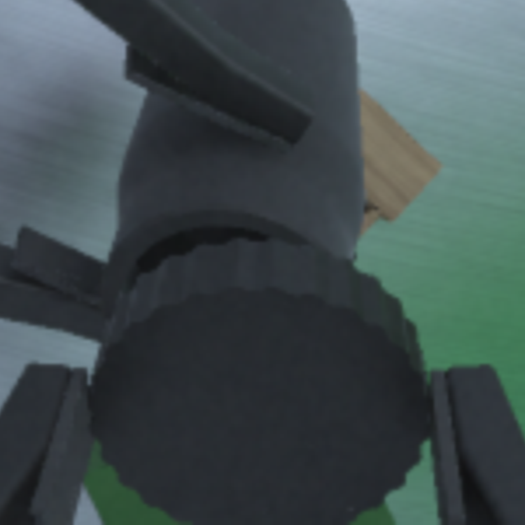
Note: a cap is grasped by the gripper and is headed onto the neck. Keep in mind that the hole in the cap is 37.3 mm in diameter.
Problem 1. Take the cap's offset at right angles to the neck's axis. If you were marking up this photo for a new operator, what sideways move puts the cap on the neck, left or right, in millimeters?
Left, 6 mm
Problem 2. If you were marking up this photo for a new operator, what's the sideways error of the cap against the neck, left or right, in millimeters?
Right, 6 mm
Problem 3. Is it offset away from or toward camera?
Toward
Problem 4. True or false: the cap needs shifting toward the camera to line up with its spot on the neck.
False
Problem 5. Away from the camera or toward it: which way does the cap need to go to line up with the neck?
away
